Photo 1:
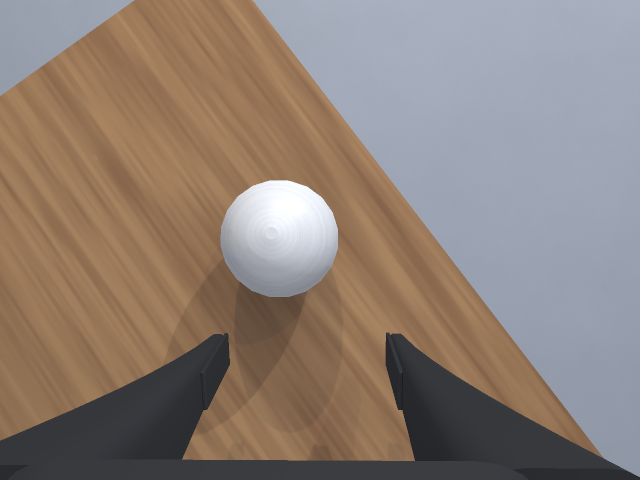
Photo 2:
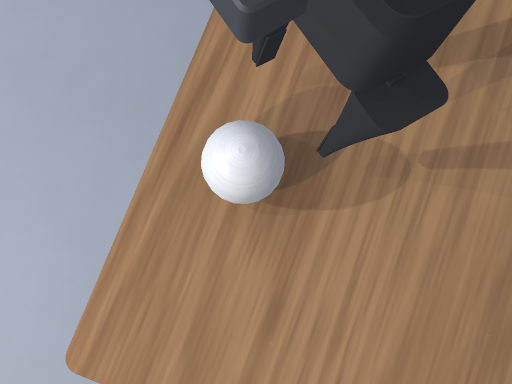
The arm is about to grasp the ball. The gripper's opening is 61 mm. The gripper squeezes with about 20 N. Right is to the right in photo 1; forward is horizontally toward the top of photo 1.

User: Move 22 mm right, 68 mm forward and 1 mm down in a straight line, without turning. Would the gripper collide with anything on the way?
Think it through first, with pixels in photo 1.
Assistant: Path of the gripper's tip: (306, 348) to (362, 176)
Height above the table: 30 mm to 29 mm
After 21 mm, a finger hits the ball at (244, 282).
Answer: Yes.
